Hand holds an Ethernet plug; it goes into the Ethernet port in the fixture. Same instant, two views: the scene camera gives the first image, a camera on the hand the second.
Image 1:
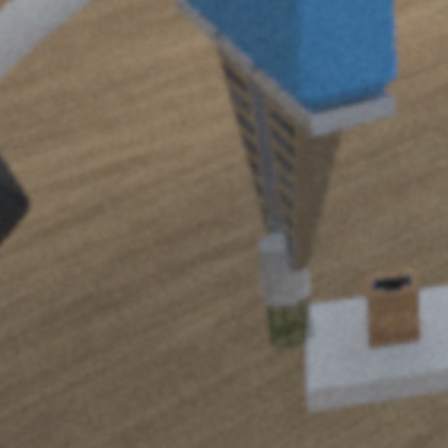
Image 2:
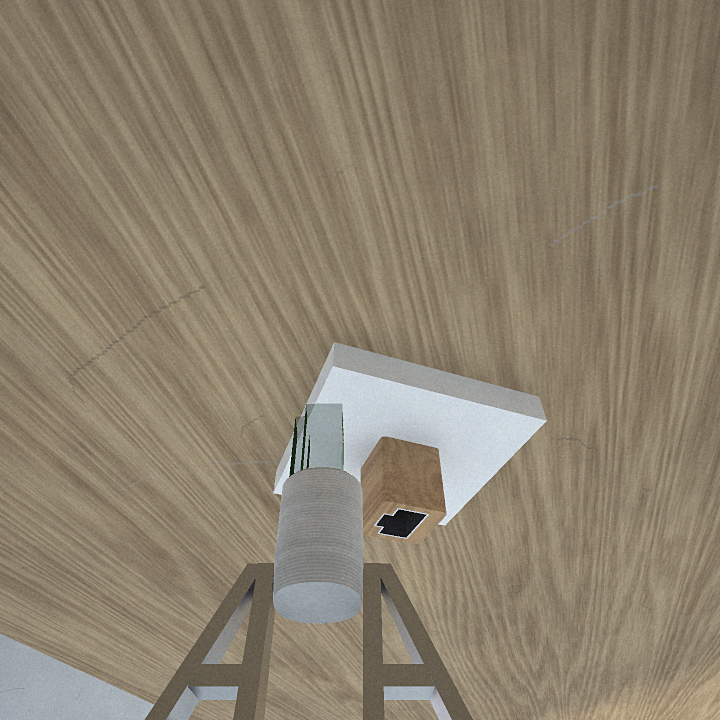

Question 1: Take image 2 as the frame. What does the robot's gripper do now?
Swing the Ethernet plug's tail end 3° away from the camera, pivoting on its tip. Twist it 20° clockwise, as seen from its tail end. Shift the Ethernet plug 16 mm right and 39 mm away from the camera. Then slide it straight in.

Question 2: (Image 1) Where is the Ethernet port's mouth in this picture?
(391, 282)

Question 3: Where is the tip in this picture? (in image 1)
(292, 339)

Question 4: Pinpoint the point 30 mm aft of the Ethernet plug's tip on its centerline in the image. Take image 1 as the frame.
(281, 252)

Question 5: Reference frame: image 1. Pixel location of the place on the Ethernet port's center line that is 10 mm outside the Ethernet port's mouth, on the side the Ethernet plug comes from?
(390, 255)

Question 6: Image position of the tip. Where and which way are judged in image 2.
(325, 424)

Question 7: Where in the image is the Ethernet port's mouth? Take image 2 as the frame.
(402, 523)

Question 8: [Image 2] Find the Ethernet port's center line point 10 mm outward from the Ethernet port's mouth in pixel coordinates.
(404, 564)

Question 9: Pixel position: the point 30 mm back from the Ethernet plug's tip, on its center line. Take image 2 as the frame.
(318, 577)

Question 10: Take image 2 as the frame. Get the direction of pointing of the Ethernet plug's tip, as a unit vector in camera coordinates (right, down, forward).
[-0.02, -0.66, 0.75]

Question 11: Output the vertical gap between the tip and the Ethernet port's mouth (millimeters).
1 mm

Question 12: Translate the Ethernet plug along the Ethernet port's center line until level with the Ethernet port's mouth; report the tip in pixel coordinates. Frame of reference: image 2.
(325, 421)

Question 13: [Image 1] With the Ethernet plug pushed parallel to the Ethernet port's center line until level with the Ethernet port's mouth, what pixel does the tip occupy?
(292, 341)

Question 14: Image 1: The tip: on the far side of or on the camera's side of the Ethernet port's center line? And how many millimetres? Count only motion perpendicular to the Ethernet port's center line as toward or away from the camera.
camera's side, 29 mm

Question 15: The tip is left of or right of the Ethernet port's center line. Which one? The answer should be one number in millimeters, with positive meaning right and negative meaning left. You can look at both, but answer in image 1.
-31

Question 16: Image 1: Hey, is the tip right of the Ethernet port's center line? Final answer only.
no
